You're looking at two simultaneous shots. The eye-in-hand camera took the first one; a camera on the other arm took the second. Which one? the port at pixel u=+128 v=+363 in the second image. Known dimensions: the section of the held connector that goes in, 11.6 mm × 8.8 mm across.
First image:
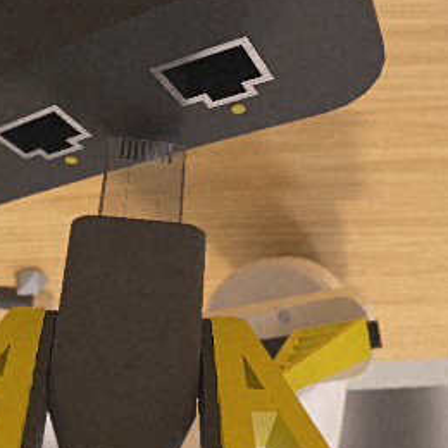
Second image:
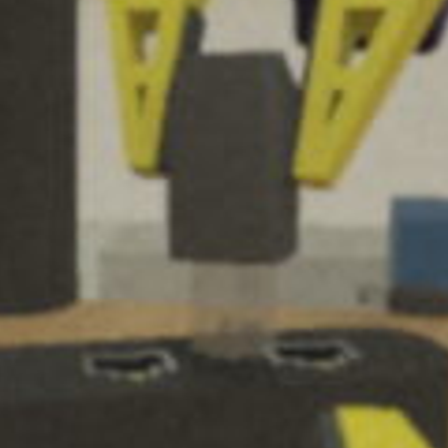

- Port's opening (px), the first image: (39, 133)
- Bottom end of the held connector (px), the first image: (146, 151)
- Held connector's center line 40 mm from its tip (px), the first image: (120, 415)
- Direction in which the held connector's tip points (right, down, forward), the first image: [0.09, -0.91, 0.41]
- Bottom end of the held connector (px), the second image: (234, 349)
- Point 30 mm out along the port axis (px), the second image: (126, 182)
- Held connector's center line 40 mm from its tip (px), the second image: (232, 92)
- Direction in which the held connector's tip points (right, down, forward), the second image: [0.04, 0.98, 0.21]
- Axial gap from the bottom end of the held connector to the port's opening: 3.8 mm
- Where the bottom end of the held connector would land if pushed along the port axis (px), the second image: (234, 372)
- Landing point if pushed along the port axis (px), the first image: (147, 131)

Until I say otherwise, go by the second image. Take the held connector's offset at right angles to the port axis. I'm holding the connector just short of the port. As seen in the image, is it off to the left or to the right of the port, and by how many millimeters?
To the right, 16.9 mm

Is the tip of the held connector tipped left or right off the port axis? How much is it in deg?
Right, 1 degree

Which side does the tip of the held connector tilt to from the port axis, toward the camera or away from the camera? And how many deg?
Toward, 2 degrees

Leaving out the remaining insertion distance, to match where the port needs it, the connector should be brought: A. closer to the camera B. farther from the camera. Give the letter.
B

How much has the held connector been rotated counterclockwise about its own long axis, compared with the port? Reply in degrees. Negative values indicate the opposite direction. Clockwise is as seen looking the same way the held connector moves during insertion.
-34

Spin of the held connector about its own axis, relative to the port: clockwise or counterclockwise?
Clockwise

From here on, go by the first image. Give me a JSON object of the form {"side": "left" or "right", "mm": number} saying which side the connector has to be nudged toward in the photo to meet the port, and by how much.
{"side": "left", "mm": 17.1}

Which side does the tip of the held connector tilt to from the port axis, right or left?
Right

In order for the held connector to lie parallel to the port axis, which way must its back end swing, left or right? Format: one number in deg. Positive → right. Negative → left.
2

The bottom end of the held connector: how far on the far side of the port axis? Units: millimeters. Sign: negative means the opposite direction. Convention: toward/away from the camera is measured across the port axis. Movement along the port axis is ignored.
-4.0

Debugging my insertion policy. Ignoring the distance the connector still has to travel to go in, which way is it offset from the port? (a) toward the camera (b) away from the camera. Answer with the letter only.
a

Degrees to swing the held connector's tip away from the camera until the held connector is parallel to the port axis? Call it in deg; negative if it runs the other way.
-1

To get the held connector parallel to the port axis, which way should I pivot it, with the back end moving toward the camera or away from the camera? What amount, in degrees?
Away, 1 degree
